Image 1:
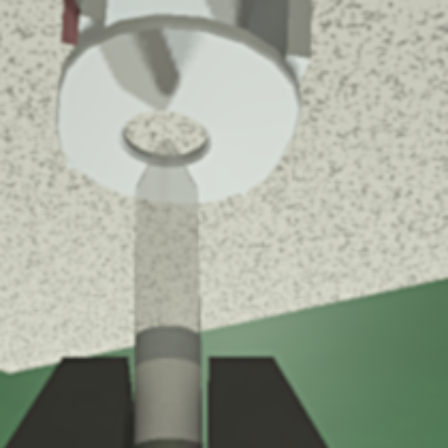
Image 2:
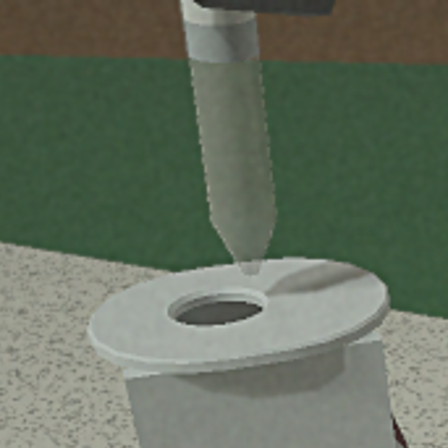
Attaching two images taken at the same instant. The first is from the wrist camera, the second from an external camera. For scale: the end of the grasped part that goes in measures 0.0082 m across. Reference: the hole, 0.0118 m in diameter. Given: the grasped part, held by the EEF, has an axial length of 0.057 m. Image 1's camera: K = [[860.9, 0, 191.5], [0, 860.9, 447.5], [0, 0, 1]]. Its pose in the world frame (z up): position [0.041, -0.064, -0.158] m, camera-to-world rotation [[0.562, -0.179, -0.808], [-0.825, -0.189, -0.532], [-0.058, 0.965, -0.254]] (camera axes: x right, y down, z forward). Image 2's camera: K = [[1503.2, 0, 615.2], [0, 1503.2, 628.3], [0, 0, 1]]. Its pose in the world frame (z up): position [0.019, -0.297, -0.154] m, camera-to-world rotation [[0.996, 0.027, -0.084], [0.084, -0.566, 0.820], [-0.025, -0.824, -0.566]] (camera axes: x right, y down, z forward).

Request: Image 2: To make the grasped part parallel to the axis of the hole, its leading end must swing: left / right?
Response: Right

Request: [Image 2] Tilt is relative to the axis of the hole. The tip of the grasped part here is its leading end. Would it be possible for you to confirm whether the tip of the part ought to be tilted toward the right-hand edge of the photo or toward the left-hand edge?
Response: It ought to be tilted toward the right-hand edge.

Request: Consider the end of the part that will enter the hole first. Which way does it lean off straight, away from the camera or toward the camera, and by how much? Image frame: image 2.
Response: Away from the camera, 4°

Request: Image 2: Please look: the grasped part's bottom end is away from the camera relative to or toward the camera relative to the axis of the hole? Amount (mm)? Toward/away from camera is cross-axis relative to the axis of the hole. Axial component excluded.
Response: Away, 0.6 mm
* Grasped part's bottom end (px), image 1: (166, 143)
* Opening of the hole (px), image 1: (164, 140)
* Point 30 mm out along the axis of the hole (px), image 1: (149, 342)
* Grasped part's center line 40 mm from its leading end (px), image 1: (168, 431)
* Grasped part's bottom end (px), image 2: (250, 272)
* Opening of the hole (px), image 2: (218, 305)
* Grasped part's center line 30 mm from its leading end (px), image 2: (221, 35)
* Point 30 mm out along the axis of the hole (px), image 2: (174, 68)
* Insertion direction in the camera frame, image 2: [0.03, 0.82, 0.57]
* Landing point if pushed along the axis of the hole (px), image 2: (255, 299)
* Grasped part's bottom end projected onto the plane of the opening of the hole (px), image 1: (167, 119)
